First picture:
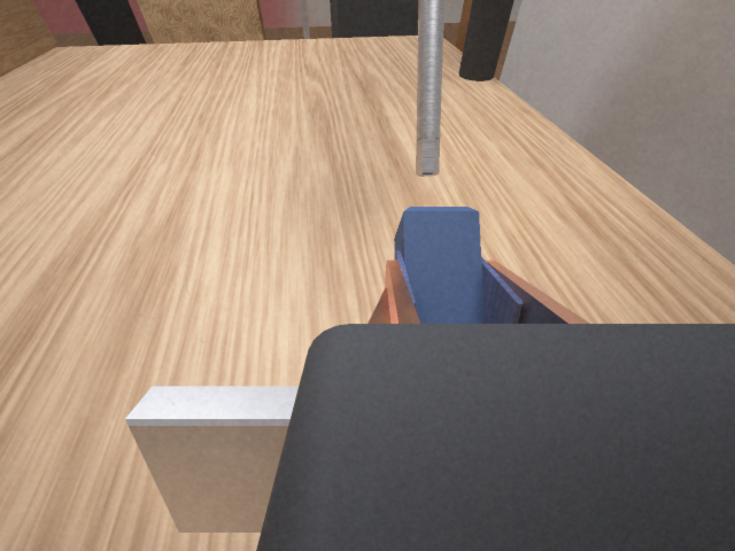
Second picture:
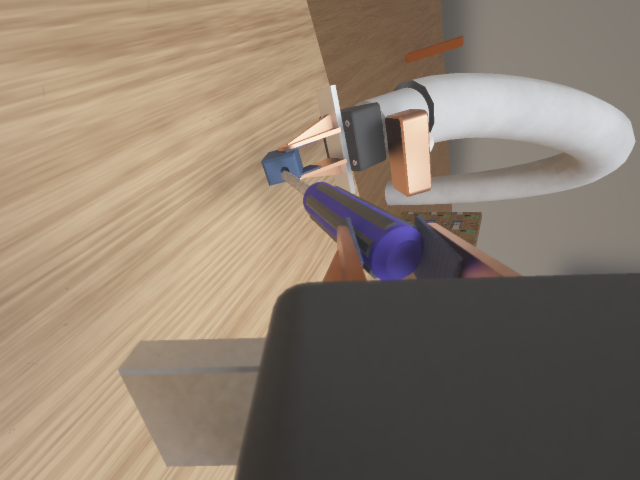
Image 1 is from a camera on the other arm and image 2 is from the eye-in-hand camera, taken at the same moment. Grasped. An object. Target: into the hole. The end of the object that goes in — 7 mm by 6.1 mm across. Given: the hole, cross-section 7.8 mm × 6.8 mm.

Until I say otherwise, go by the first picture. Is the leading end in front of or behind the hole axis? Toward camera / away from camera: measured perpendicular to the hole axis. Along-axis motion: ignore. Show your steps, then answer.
The first picture: leading end at x=427, y=175, hole at x=427, y=217
The second picture: leading end at x=285, y=175, hole at x=284, y=171
Let g be the gap along the axis, d the offset away from the first picture's camera, and s the offset to the right in the first picture
s ≈ 0.3 mm
In the first picture it looks 12.6 mm out along the axis: 0.95 g - 0.32 d = 12.6
In the second picture it looks 1.3 mm across the axis (right is positive): -0.89 d - 0.45 s = 1.3
Solving: g = 12.7 mm, d = -1.6 mm
Answer: In front
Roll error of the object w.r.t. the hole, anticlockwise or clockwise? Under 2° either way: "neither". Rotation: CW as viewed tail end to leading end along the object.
Clockwise
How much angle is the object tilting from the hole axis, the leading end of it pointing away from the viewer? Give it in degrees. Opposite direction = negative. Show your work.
Leading end at x=427, y=175
30 mm back along its center line: x=429, y=65
If it were straight, that would be at x=424, y=86
The difference has a component of 25.4 px toward the viewer
At about 2.54 px/mm, that's 25.4 / 2.54 = 10.0 mm
Its tail end leans asin(10.0 / 30) = 19° that way, so its leading end points away from the viewer
Answer: 19
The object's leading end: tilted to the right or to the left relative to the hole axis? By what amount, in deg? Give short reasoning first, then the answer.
Leading end at x=427, y=175
30 mm back along its center line: x=429, y=65
If it were straight, that would be at x=424, y=86
The difference has a component of 5.5 px to the right
At about 3.41 px/mm, that's 5.5 / 3.41 = 1.6 mm
Its tail end leans asin(1.6 / 30) = 3° that way, so its leading end points to the left
Answer: 3° left
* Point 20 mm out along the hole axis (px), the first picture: x=425, y=156
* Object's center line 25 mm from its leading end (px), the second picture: x=294, y=181
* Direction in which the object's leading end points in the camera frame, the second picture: [-0.34, -0.39, 0.85]
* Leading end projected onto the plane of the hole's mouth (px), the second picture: x=286, y=170
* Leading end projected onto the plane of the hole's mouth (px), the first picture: x=428, y=215
